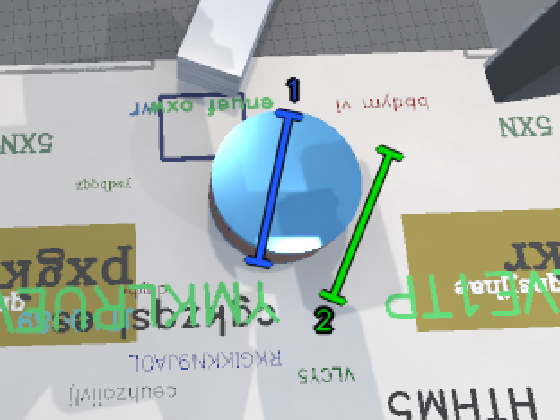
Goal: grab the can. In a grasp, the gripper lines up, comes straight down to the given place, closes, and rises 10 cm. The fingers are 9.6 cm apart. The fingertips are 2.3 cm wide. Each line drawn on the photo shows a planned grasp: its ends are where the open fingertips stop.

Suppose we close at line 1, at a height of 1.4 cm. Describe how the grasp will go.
It's held firmly, and lifts cleanly.
